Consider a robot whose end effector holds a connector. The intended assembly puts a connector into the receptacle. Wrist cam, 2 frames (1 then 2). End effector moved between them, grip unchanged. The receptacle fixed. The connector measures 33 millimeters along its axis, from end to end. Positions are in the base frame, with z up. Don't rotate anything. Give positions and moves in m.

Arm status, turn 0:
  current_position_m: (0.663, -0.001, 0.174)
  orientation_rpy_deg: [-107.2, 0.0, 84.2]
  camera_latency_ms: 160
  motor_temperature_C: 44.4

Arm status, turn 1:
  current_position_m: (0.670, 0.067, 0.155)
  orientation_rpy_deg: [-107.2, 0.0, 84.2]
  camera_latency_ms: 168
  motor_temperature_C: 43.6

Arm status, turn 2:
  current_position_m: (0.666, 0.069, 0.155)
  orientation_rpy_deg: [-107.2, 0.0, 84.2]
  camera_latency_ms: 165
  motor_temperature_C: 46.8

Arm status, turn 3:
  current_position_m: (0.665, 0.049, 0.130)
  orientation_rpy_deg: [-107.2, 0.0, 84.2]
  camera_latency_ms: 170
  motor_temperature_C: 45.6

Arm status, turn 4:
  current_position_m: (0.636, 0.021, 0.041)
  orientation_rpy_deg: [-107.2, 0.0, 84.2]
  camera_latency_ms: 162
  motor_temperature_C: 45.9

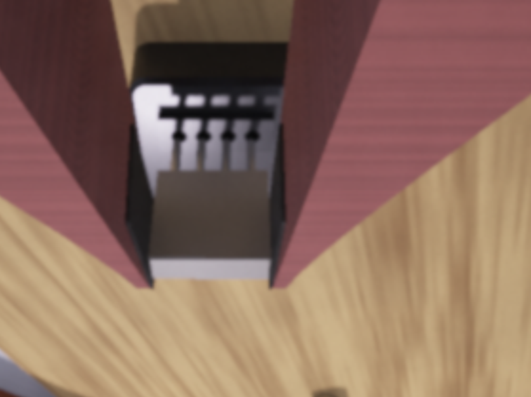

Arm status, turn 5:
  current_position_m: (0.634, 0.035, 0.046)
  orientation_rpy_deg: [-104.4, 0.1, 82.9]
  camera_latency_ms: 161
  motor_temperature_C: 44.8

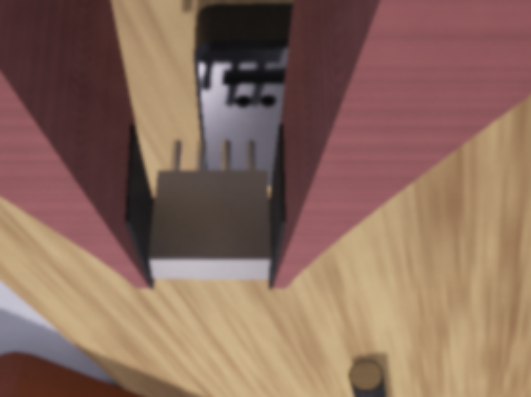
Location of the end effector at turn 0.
(0.663, -0.001, 0.174)

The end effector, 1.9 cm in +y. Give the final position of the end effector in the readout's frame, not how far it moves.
(0.634, 0.054, 0.046)

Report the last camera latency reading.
161 ms
